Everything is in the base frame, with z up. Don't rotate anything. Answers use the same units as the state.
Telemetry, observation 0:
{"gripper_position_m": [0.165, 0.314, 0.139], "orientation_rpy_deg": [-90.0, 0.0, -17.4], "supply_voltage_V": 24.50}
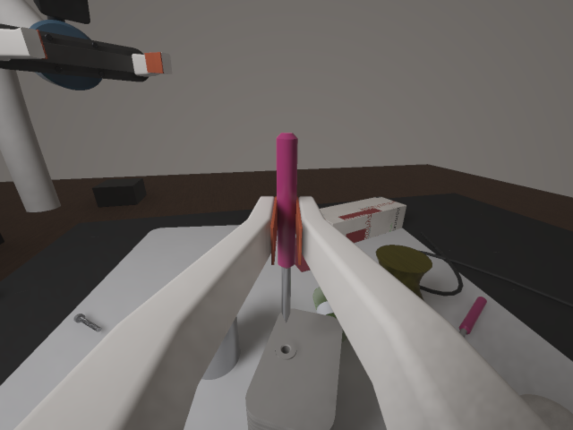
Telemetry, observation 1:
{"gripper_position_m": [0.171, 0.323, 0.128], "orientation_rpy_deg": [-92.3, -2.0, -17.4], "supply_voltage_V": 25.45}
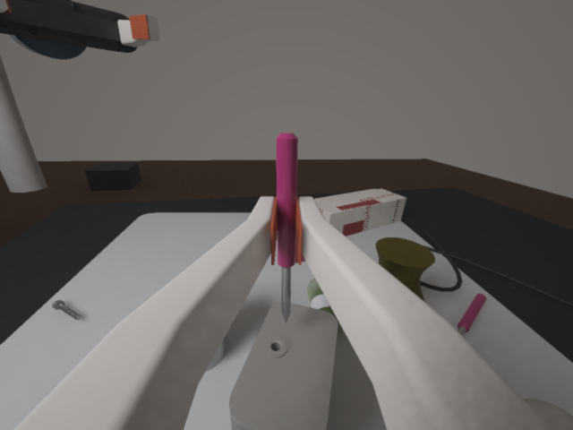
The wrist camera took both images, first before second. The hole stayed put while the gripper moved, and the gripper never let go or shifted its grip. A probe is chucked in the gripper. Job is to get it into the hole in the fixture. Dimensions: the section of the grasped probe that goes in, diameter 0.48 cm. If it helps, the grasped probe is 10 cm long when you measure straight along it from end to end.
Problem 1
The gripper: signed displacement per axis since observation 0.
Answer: [0.006, 0.009, -0.011]

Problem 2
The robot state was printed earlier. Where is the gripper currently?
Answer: [0.171, 0.323, 0.128]

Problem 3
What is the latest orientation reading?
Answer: [-92.3, -2.0, -17.4]
